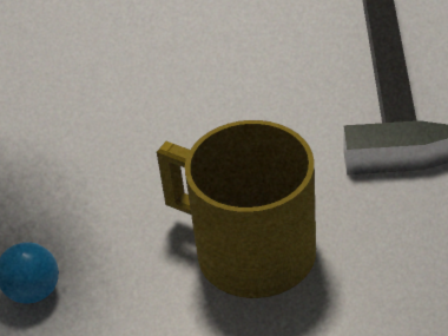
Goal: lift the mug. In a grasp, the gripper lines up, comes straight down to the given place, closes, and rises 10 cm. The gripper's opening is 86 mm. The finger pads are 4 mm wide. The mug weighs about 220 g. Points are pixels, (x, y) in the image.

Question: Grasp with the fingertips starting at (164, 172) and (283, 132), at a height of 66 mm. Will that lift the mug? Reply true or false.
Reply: true
